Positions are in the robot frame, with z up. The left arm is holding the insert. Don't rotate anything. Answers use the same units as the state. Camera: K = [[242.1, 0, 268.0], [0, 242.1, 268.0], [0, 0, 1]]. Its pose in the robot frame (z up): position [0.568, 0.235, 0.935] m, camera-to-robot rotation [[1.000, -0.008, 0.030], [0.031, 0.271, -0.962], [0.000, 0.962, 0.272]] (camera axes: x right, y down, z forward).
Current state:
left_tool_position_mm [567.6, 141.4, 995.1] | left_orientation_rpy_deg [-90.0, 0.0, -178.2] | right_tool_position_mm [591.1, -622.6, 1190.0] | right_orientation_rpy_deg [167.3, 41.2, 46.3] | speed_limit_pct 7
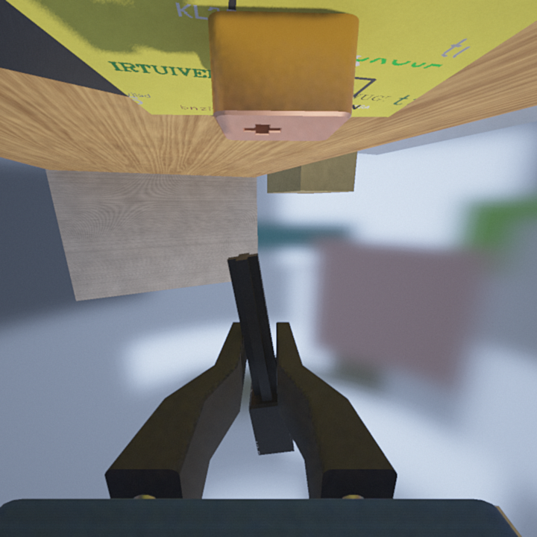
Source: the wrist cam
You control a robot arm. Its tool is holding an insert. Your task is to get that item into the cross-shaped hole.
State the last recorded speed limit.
7%
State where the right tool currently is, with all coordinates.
[591.1, -622.6, 1190.0]
